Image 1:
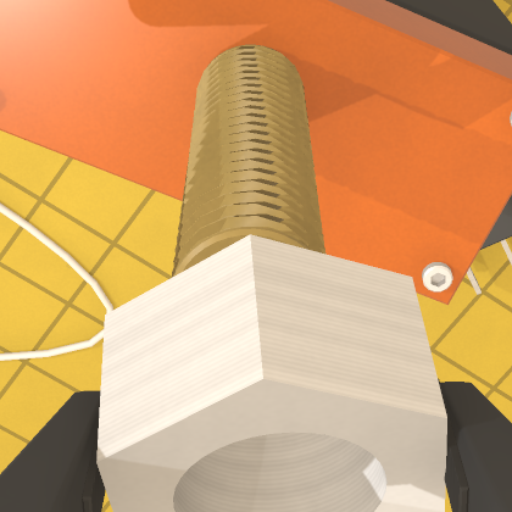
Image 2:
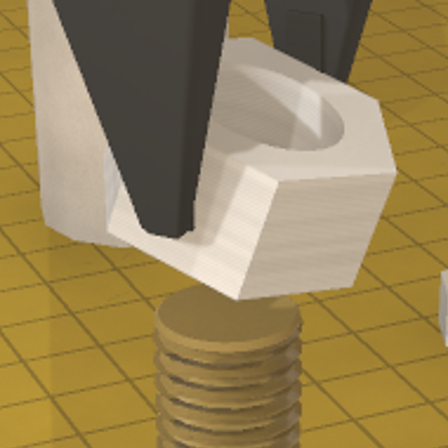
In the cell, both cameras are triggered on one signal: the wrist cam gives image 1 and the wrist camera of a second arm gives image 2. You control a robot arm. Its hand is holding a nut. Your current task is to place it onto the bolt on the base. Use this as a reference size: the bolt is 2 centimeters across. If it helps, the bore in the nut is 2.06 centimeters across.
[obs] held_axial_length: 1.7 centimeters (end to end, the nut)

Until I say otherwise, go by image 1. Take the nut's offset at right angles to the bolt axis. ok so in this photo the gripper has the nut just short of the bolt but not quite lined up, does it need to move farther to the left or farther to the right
farther to the left

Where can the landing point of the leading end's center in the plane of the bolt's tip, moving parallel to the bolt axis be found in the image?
x=265, y=293

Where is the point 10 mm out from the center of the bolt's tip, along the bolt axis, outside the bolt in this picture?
x=249, y=351

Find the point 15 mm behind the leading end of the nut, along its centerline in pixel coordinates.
x=278, y=475

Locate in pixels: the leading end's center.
x=266, y=349

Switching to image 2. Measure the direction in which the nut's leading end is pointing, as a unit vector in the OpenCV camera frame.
[-0.29, 0.72, 0.63]

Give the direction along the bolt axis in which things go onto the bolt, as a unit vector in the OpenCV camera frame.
[0.01, 0.82, 0.57]

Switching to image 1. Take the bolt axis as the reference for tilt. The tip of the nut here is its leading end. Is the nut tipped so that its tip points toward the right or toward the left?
Its tip points toward the left.

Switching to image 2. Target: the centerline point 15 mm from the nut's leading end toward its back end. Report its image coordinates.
x=260, y=119

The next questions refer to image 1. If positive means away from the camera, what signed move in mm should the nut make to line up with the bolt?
+1.3 mm

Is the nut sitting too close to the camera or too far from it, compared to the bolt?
Too close

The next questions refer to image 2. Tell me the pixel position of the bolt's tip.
x=227, y=311

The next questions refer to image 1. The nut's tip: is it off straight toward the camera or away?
Toward, by 18°.

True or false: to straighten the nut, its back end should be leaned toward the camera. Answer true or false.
true

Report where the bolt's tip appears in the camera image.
x=250, y=302

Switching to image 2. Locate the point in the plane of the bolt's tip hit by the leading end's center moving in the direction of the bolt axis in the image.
x=226, y=303

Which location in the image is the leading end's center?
x=225, y=223

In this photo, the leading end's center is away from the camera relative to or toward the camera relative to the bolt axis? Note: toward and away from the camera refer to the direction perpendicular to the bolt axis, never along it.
Away

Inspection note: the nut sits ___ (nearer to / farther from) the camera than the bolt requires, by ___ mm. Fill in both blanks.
Farther from, 2.2 mm
